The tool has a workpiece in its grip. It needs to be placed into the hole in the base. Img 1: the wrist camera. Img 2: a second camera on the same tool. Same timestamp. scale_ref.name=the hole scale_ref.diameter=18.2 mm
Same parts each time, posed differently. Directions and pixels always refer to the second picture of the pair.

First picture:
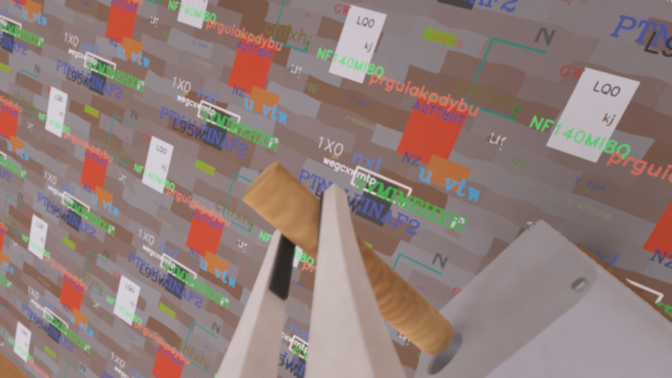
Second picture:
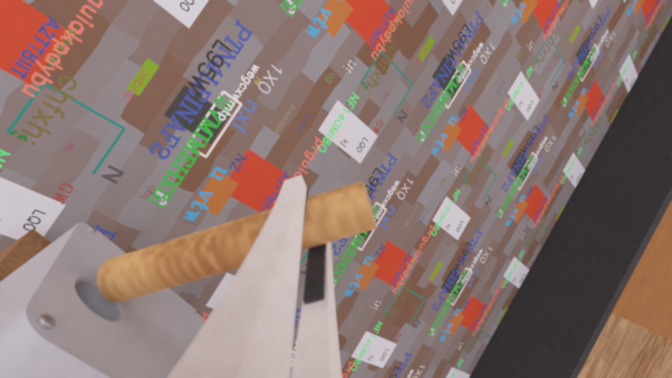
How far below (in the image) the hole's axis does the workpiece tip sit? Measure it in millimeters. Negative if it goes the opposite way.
-1.6

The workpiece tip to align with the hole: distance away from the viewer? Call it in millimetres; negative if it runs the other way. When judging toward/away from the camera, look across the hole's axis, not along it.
-5.5

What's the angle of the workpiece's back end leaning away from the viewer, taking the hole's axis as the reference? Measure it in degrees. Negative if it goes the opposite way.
-27
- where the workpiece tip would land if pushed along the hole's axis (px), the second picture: x=102, y=291

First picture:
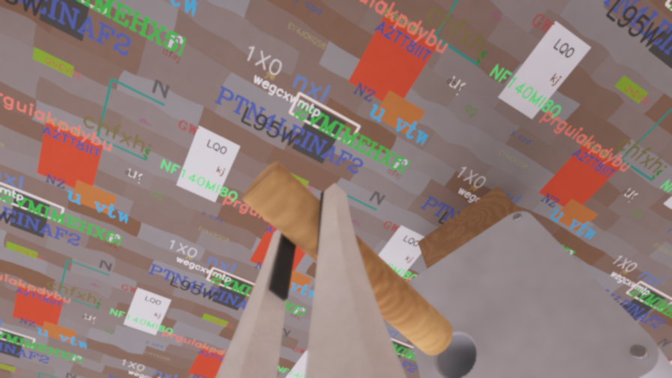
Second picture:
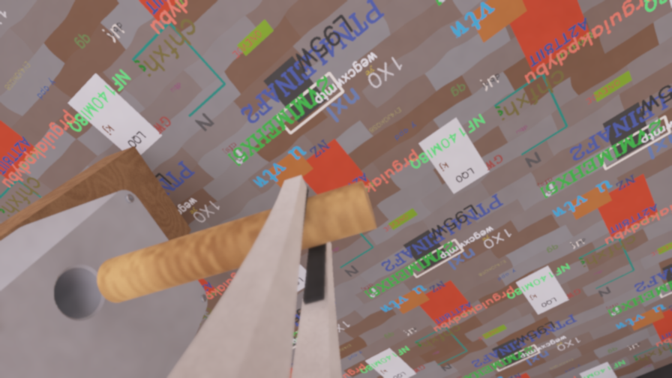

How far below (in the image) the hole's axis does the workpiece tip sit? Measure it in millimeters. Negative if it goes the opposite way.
-0.2

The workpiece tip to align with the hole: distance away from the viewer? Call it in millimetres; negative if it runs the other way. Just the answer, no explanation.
-0.8

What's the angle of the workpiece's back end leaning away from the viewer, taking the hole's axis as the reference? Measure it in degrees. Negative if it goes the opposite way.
0
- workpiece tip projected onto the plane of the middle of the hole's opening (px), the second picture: x=83, y=290

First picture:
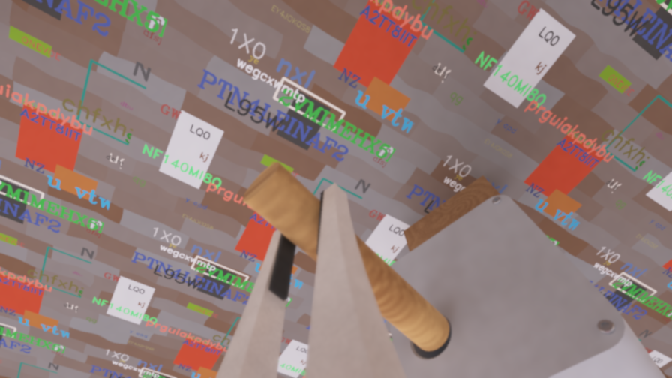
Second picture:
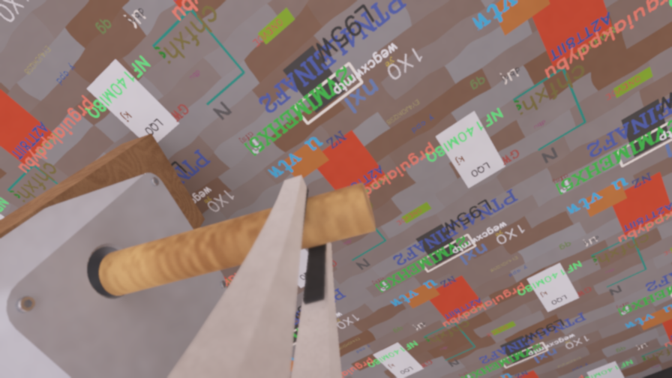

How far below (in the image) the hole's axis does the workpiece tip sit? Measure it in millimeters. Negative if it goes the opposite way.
1.6

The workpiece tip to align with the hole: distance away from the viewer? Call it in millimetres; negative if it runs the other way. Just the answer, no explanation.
-0.8

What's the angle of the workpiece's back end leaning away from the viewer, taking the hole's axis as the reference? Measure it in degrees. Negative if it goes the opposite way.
-1
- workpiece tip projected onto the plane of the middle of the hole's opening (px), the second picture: x=115, y=274
